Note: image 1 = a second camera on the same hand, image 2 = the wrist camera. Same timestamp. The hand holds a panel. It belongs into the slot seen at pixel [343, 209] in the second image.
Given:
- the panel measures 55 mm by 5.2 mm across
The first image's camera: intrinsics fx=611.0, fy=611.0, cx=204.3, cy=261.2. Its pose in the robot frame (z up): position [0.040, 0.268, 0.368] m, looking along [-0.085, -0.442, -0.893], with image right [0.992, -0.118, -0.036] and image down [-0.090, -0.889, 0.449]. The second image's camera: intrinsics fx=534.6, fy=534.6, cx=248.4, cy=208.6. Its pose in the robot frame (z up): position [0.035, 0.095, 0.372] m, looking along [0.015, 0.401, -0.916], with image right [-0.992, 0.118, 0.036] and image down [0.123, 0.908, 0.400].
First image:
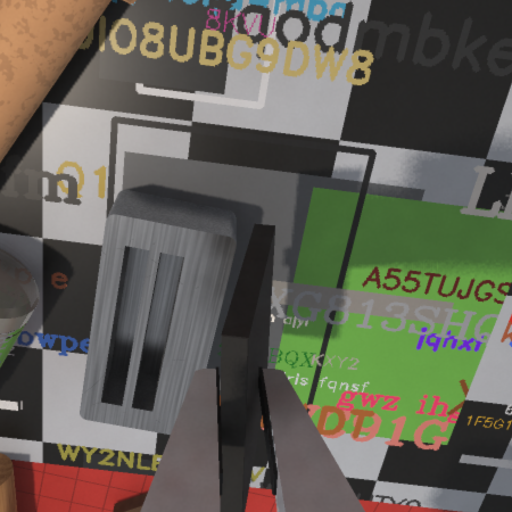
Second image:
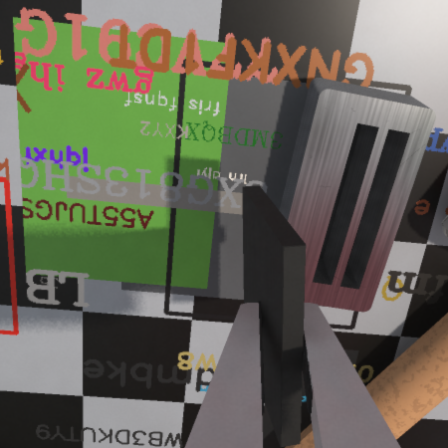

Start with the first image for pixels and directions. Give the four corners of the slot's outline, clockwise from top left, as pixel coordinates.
(160, 252), (184, 257), (152, 411), (131, 407)
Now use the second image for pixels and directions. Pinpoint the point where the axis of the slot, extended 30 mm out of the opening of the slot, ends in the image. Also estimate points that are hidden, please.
(365, 253)
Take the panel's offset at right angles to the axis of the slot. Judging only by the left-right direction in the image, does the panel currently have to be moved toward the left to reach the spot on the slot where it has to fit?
No
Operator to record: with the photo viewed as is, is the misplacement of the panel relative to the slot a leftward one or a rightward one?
Leftward
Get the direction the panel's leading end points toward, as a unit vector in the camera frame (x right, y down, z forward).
[-0.20, -0.32, 0.92]
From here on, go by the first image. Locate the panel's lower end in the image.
(261, 314)
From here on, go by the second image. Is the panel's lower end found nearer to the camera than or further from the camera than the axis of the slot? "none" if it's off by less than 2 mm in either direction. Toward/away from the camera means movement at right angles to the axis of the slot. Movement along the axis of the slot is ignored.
Further
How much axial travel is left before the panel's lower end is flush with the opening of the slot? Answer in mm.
10.7 mm
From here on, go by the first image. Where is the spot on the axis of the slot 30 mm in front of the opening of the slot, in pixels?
(143, 403)
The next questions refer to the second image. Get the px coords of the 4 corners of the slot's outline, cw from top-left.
(357, 123), (379, 127), (331, 285), (312, 282)
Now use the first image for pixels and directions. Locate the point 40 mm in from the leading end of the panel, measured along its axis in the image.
(237, 420)
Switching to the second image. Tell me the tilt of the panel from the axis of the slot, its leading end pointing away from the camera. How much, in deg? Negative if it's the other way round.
1
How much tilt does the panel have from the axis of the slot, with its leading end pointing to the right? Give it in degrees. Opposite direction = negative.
-11
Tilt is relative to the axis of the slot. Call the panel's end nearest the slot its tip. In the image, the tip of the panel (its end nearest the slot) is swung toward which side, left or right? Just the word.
left
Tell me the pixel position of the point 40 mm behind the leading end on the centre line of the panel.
(285, 338)
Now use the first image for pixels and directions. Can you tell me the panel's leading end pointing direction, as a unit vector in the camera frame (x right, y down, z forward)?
[0.20, -0.50, 0.84]
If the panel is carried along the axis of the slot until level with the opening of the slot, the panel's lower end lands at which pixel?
(259, 294)
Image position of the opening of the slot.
(156, 337)
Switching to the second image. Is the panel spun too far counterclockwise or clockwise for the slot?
Counterclockwise
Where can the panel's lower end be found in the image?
(251, 269)
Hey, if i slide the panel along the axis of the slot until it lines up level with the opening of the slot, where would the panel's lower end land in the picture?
(250, 253)
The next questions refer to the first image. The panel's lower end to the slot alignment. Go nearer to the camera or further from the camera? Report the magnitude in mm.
Further, 17.0 mm
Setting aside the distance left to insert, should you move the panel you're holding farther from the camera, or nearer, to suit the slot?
Farther
